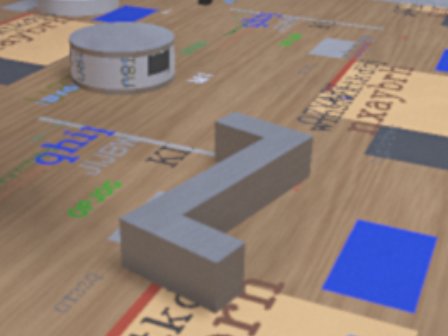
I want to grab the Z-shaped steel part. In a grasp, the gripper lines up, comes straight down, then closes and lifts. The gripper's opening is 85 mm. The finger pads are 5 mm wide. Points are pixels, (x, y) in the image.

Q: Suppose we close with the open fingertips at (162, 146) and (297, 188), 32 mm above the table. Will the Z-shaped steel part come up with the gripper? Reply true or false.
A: false
